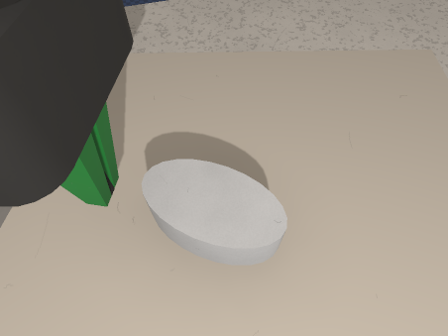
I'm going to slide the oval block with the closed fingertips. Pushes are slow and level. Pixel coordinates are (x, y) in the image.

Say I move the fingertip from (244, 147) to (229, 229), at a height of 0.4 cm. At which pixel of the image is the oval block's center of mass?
(213, 211)

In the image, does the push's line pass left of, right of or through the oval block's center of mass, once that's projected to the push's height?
Right of it

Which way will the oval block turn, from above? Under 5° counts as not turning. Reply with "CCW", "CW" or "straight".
CW
